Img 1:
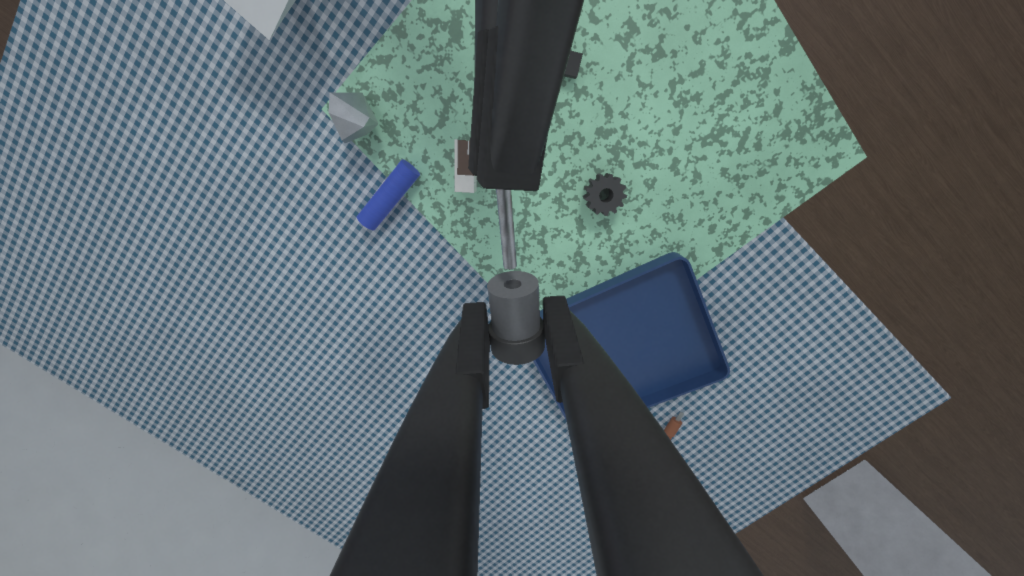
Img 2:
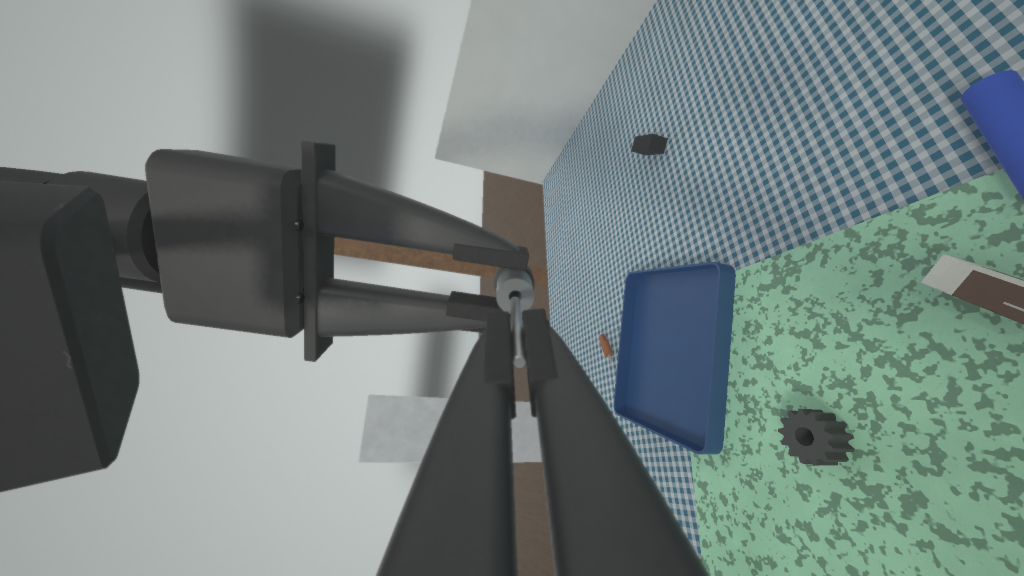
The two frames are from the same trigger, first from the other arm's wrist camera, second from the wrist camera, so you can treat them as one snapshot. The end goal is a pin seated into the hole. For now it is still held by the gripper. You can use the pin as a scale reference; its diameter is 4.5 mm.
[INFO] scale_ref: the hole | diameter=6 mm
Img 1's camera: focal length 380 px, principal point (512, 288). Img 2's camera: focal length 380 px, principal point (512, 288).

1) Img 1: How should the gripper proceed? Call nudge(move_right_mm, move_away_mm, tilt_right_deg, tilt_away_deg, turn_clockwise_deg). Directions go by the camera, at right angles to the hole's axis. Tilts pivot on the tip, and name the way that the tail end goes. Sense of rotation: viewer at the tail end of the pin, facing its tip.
nudge(0.4, 0.4, 0, 0, 0)
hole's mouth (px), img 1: (512, 283)
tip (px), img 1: (510, 266)
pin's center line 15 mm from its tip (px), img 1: (506, 224)
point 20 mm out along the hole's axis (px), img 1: (508, 228)
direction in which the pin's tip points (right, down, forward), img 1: [0.07, 0.84, 0.54]
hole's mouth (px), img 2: (515, 296)
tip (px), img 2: (514, 301)
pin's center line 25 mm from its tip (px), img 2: (516, 324)
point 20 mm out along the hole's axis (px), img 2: (516, 313)
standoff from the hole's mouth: 6.8 mm
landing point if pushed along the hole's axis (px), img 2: (514, 295)
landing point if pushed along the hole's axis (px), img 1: (511, 284)
